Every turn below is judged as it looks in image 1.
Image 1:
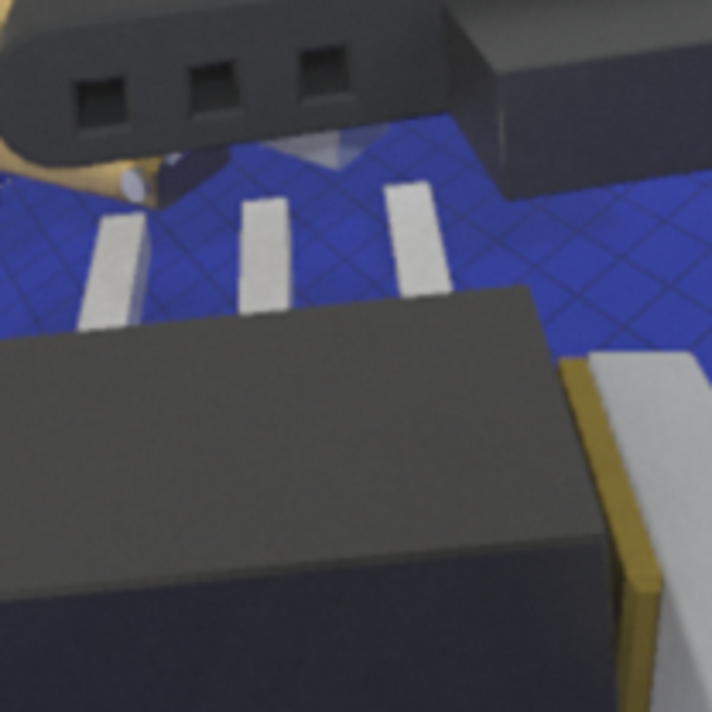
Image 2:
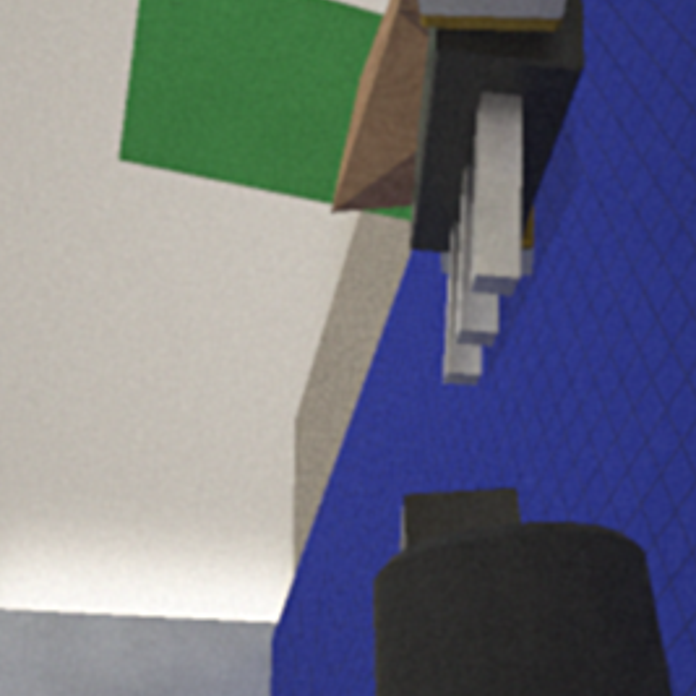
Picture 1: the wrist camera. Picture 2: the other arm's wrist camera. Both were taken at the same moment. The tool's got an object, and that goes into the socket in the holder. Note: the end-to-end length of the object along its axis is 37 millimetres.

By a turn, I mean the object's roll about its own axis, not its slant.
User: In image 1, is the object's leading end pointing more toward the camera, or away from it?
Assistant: Away

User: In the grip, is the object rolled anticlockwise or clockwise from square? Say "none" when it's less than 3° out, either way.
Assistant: Anticlockwise

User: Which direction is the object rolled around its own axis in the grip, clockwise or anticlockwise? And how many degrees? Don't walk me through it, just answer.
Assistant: 7° anticlockwise

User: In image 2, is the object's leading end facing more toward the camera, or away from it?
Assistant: Toward
